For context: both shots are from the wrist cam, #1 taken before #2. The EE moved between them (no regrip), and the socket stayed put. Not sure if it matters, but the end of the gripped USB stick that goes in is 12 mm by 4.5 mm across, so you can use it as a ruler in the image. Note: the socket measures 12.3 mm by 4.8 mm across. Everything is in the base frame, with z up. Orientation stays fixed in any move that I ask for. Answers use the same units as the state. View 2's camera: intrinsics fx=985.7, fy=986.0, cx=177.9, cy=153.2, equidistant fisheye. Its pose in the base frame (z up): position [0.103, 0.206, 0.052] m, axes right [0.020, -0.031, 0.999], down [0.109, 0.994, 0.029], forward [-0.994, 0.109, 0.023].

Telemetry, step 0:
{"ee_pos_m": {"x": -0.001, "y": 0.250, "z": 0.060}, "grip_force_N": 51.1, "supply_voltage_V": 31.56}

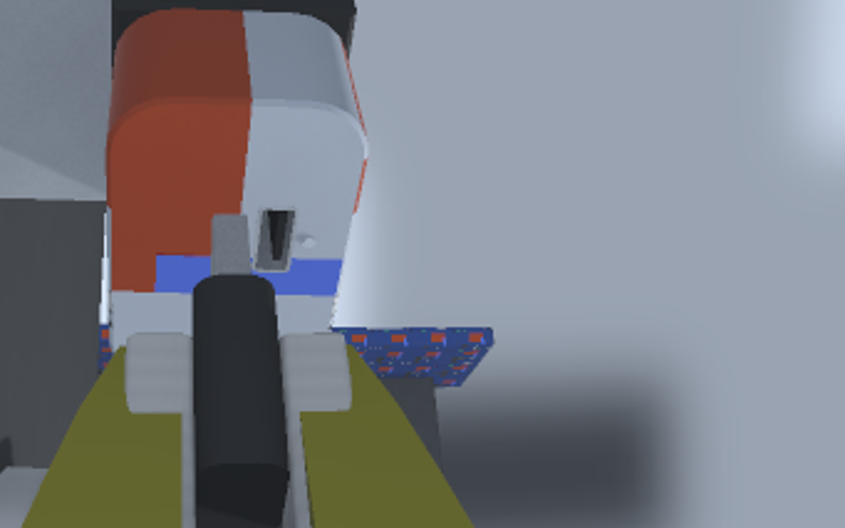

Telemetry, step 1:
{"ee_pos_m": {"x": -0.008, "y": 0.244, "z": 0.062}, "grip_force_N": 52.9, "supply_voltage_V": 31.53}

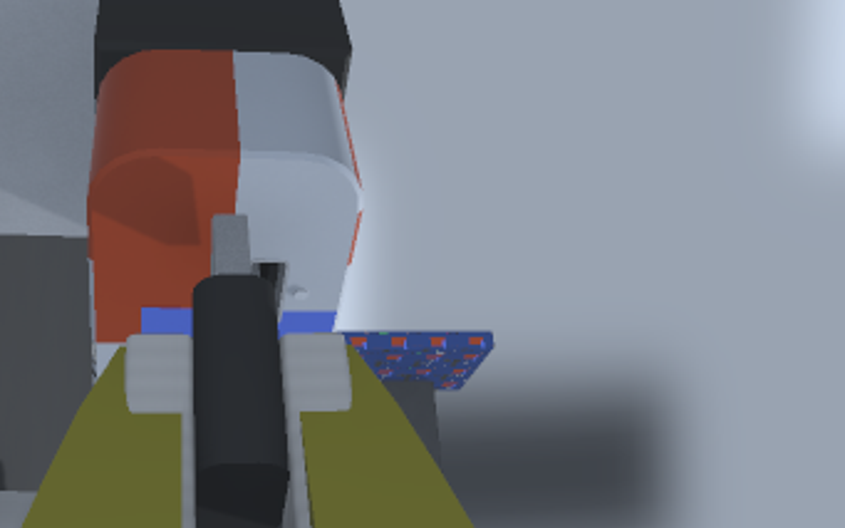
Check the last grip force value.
52.9 N

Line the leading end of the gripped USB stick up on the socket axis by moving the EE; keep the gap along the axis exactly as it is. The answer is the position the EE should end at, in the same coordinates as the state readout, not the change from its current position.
{"x": -0.014, "y": 0.253, "z": 0.068}

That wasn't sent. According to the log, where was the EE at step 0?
{"x": -0.001, "y": 0.250, "z": 0.060}
